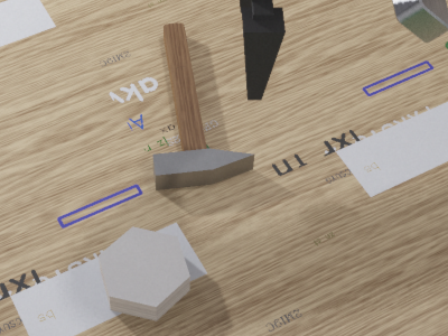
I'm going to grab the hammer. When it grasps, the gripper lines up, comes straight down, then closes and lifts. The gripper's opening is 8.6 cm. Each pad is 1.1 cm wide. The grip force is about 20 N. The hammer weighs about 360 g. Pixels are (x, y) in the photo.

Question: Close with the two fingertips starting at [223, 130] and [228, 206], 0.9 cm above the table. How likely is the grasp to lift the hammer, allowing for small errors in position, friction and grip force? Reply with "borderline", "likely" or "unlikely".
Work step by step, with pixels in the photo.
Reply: Way in: clear.
The fingers overlap it by 1.5 cm from their tips.
Width at the pads: 1.8 cm
Once gripped, the pads press on it about 15° from head-on.
Weight: about 360 g
Center of mass: [193, 159], 3.1 cm horizontally from the middle of where it's gripped
The pads can hold that.
Answer: likely
